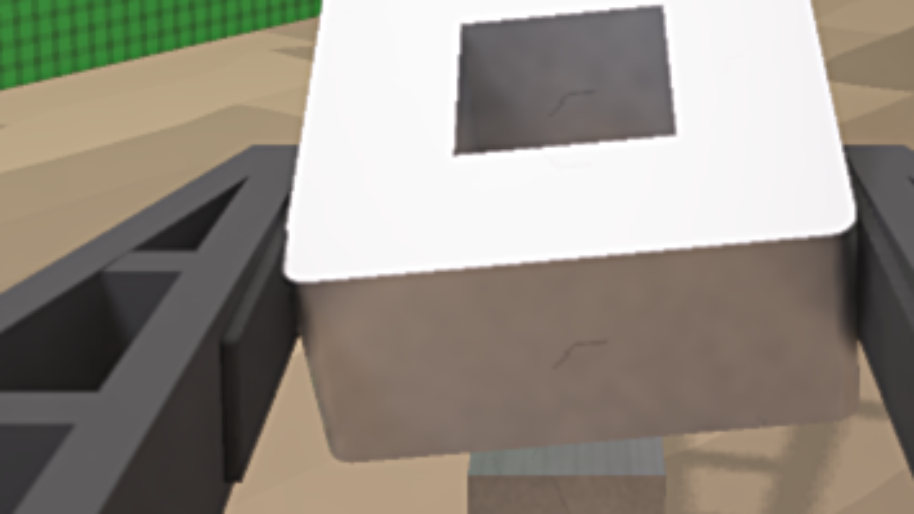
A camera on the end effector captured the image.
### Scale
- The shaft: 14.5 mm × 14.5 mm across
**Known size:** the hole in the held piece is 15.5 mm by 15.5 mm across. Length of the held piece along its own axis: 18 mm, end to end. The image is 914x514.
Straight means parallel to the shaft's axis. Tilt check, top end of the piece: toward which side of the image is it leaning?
Left
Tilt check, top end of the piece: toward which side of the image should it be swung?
Right
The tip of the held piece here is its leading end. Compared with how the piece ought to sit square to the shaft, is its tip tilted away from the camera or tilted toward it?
Away from the camera
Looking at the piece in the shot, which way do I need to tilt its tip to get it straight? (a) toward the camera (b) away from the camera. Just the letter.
a
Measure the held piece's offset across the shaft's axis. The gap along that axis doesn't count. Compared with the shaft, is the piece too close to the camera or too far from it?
Too far
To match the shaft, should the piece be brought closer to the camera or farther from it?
Closer
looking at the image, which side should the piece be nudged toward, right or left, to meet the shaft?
left
